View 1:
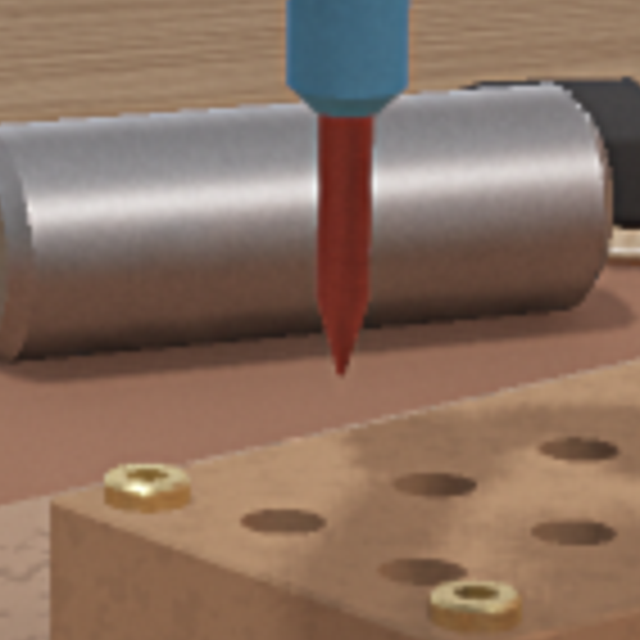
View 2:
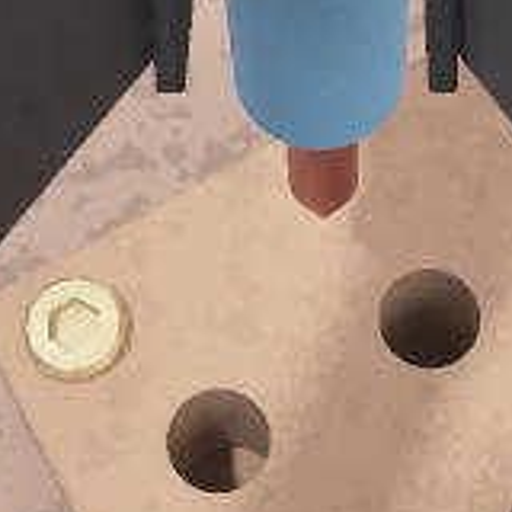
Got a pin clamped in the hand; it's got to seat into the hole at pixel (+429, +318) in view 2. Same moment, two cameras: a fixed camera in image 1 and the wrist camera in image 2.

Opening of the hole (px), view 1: (434, 485)
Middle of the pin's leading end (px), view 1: (341, 374)
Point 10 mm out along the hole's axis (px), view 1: (437, 365)
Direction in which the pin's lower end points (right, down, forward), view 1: [-0.03, 0.93, 0.36]
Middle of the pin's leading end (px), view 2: (324, 213)
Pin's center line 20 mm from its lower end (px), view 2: (320, 95)
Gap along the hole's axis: 8 mm
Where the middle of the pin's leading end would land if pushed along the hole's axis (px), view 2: (326, 255)
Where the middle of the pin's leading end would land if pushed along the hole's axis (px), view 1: (339, 472)
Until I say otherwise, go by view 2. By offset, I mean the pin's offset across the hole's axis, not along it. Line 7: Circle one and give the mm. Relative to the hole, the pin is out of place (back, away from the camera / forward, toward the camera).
Back, away from the camera, 4 mm
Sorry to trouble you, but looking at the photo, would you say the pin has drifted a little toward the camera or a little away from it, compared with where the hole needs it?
away
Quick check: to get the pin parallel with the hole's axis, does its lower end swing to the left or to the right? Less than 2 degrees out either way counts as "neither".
neither
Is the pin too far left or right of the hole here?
left
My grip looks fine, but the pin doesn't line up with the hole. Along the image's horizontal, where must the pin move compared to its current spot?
To the right of it.
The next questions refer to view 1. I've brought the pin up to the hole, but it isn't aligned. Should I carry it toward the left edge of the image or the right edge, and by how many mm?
The right edge, 8 mm
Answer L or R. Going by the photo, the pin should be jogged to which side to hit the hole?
R
